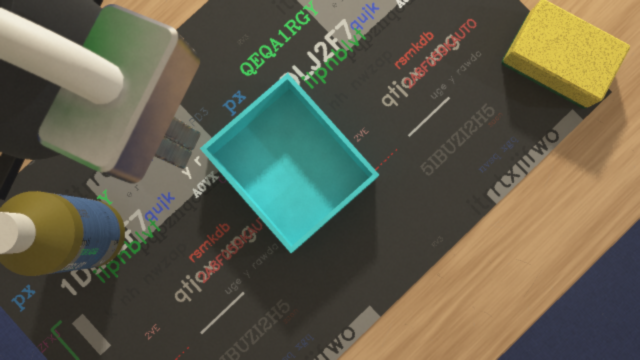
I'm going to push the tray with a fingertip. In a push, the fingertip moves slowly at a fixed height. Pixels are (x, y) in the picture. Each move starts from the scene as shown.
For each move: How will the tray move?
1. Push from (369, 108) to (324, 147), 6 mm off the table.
It slides along with almost no turn.
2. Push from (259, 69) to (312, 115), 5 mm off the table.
It slides, and turns clockwise by about 25° (seen from above).
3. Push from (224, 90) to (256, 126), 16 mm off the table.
It slides along with almost no turn.
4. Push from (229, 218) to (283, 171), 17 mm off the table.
It slides along with almost no turn.
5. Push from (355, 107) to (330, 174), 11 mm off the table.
It slides, and turns clockwise by about 20° (seen from above).
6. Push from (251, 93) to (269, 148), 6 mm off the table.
It slides, and turns counterclockwise by about 10° (seen from above).
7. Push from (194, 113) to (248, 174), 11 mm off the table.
It slides, and turns counterclockwise by about 25° (seen from above).
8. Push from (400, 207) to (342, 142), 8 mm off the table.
It slides, and turns counterclockwise by about 30° (seen from above).
